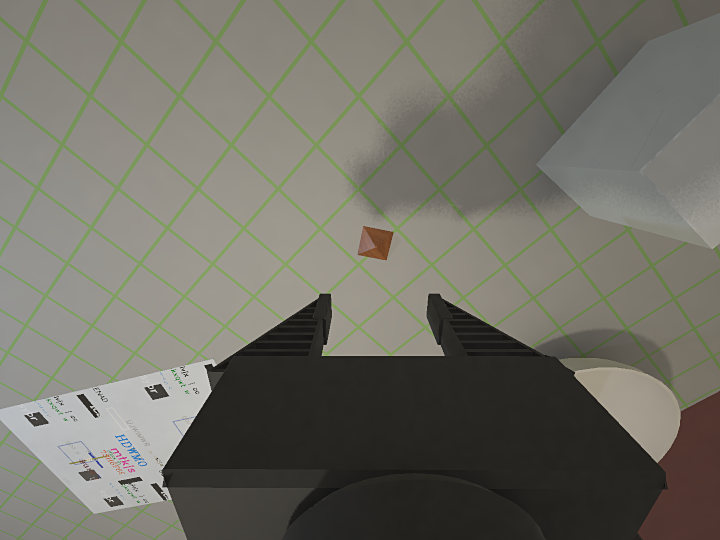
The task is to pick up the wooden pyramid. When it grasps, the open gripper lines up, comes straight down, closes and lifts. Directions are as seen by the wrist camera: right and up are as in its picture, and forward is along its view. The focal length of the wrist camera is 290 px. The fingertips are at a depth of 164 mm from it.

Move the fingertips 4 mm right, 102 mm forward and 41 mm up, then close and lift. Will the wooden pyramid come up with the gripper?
No

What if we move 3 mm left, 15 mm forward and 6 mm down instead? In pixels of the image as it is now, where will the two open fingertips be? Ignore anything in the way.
[329, 312] and [417, 312]

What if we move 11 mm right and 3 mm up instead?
[351, 299] and [447, 299]

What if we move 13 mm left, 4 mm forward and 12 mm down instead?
[309, 324] and [402, 324]

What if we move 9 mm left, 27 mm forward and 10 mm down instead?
[321, 314] and [403, 314]
